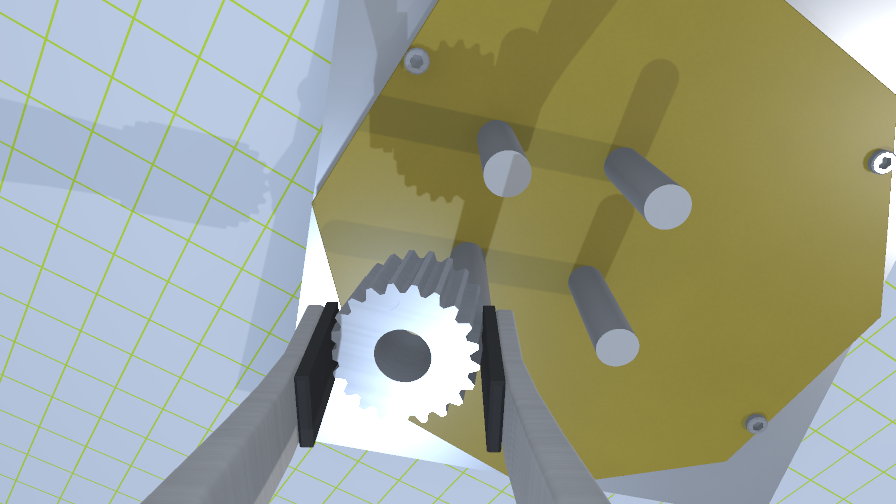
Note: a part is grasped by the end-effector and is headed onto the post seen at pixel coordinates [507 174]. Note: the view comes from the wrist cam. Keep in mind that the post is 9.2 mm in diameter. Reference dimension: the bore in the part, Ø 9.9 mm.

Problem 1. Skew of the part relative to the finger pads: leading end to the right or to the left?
Right
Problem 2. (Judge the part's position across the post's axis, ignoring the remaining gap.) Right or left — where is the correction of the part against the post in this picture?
Right
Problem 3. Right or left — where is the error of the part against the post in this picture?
Left
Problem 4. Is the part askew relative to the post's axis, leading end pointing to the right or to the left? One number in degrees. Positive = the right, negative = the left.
7
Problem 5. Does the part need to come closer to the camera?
Yes.
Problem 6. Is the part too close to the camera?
No.
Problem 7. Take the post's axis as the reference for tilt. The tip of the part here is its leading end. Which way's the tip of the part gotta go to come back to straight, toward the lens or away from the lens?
Toward
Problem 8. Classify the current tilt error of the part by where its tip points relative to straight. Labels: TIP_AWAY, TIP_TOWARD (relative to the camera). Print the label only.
TIP_AWAY
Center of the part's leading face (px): [420, 313]
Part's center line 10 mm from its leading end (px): [411, 334]
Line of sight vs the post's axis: 15°
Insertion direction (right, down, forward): [0.01, -0.37, 0.93]
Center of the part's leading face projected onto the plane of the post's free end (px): [422, 299]
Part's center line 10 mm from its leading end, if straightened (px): [418, 338]
